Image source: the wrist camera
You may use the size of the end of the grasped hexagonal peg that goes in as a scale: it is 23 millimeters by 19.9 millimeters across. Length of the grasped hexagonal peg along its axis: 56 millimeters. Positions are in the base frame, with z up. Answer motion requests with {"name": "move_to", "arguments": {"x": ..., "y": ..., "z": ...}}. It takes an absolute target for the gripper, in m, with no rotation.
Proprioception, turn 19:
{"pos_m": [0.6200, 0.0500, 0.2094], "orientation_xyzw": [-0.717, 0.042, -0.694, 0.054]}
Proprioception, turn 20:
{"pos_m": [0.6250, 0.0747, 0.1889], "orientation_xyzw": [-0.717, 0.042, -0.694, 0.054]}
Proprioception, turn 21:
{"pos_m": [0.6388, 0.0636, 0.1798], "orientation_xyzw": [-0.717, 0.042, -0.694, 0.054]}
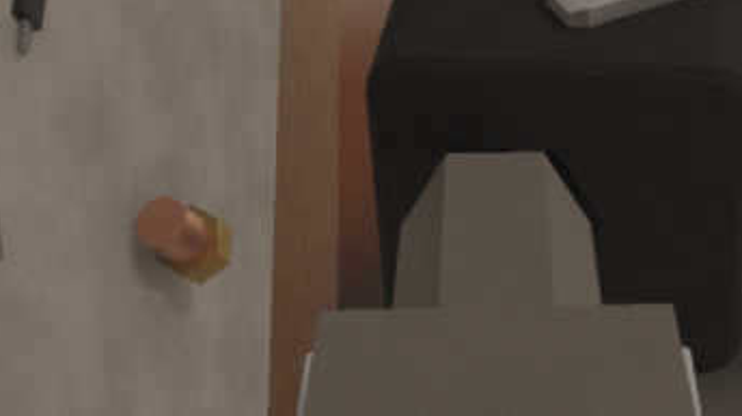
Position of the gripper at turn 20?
[0.6250, 0.0747, 0.1889]
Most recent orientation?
[-0.717, 0.042, -0.694, 0.054]
